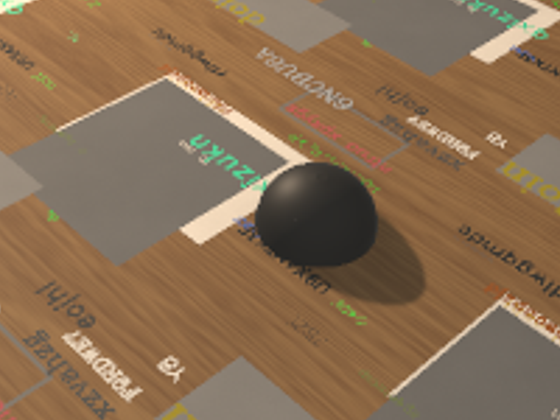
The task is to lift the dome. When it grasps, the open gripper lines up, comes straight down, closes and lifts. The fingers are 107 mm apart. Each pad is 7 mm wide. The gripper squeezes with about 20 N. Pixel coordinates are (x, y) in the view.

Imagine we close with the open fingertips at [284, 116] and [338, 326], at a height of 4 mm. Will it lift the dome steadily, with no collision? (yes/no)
yes
